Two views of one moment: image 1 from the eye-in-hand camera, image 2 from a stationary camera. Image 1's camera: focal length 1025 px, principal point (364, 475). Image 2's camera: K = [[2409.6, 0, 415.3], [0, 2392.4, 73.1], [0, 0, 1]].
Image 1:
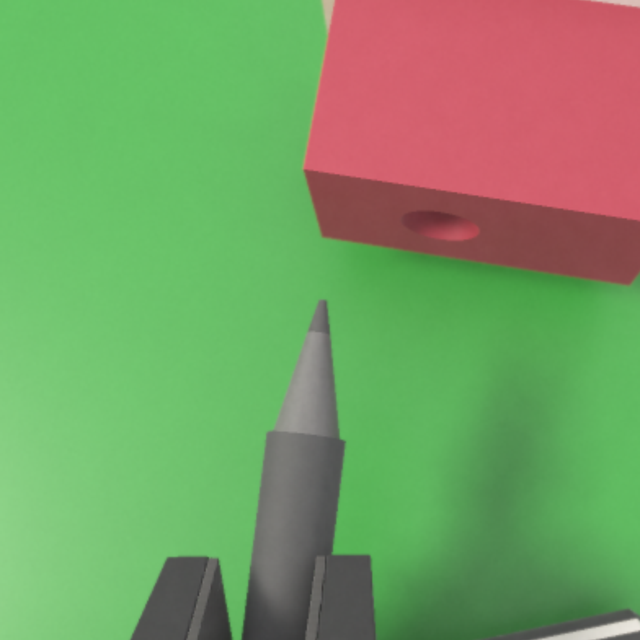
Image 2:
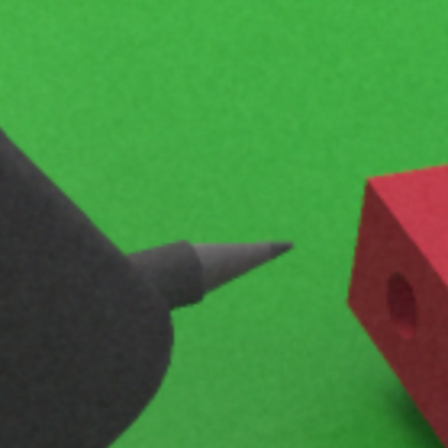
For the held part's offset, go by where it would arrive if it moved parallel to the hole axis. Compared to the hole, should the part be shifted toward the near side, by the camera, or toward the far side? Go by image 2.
Toward the near side, 6 mm.

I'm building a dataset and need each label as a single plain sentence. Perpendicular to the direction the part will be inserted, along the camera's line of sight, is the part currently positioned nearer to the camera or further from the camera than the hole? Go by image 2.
It is positioned further from the camera.

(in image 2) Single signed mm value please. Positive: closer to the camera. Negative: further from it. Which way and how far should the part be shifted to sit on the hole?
6

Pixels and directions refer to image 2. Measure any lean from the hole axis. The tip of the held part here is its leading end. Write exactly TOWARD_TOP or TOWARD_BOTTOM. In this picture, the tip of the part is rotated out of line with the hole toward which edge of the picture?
TOWARD_TOP

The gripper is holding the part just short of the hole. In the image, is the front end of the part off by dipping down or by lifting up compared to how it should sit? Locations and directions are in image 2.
up

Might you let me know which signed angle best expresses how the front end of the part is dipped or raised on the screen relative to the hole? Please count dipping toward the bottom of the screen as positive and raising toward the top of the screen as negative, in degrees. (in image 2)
-4°

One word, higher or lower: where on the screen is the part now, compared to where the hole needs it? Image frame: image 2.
higher

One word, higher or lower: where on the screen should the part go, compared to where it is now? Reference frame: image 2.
lower

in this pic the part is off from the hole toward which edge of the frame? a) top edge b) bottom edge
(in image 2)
a
